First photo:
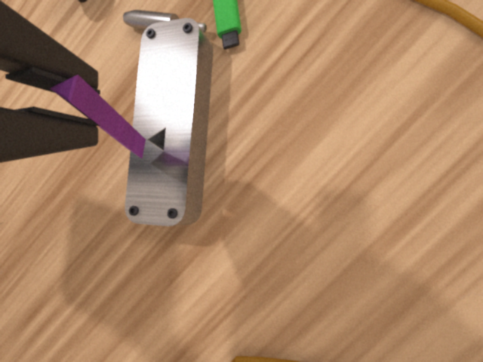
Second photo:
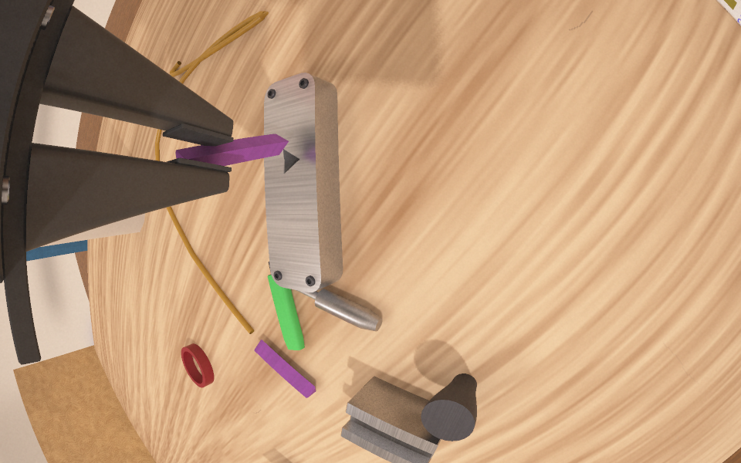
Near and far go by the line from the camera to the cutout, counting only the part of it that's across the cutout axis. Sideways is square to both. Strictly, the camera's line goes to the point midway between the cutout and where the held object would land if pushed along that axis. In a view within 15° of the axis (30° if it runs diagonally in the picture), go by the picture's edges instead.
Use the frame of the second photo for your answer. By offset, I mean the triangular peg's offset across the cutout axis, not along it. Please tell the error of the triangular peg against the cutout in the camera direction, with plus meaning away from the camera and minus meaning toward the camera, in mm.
-3 mm

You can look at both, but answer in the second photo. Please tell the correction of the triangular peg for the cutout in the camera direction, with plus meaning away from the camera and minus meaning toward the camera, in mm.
+3 mm

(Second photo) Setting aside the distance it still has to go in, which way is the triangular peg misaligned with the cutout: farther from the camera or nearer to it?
Nearer

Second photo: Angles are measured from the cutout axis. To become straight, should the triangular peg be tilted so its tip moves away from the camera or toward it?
It should be tilted so its tip moves away from the camera.

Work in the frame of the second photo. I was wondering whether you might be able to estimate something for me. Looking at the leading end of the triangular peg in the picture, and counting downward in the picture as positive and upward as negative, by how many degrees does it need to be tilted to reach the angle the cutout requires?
+12°

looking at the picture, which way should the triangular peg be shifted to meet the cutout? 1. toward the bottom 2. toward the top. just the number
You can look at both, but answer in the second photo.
1

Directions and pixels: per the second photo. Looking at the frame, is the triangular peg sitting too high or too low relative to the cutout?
Too high
